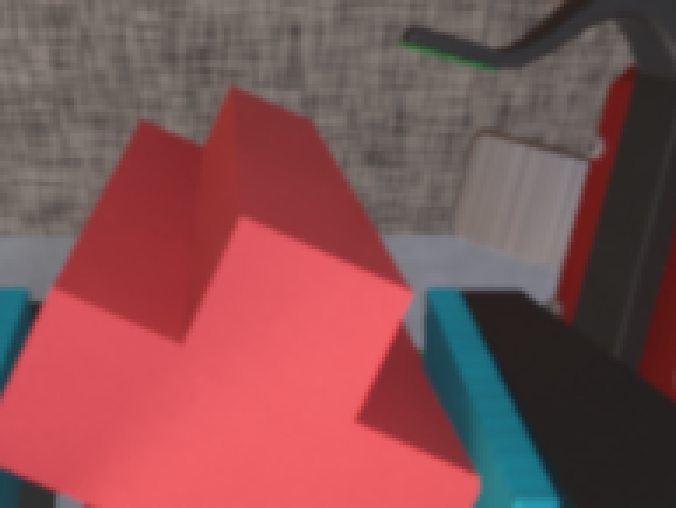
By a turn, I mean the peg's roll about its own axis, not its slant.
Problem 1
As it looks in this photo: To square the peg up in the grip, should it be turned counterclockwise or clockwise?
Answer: Counterclockwise

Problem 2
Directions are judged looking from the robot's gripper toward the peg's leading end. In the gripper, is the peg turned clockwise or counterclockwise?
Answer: Clockwise

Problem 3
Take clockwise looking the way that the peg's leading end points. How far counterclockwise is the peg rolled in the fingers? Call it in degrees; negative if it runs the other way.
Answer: -24
